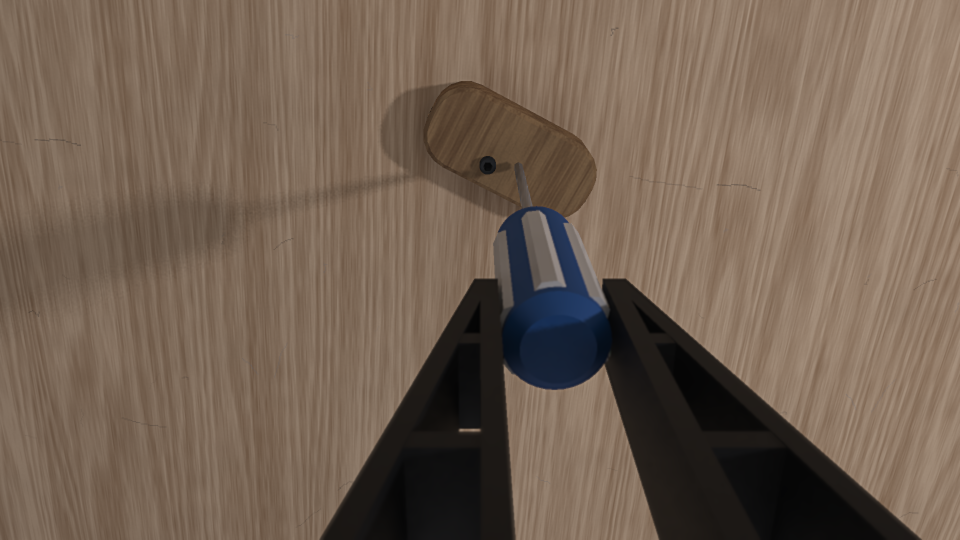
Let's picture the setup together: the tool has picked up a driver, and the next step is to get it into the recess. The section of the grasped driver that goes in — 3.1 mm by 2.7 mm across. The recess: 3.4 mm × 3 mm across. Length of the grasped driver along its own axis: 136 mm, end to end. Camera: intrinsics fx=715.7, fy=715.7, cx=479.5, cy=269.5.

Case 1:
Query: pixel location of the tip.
[518, 166]
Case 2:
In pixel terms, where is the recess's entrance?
[487, 166]
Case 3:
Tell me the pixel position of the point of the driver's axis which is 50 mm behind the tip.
[527, 206]
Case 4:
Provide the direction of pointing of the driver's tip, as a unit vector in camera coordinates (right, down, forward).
[0.00, -0.36, 0.93]
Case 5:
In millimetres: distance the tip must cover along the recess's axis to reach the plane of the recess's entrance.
Hard to tell from nearly end-on: probably 0 to 19 mm. A look from the side would help.
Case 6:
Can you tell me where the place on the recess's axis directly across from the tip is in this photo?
[487, 166]
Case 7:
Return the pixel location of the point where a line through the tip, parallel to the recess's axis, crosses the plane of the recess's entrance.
[518, 166]
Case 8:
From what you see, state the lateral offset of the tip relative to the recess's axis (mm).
11 mm
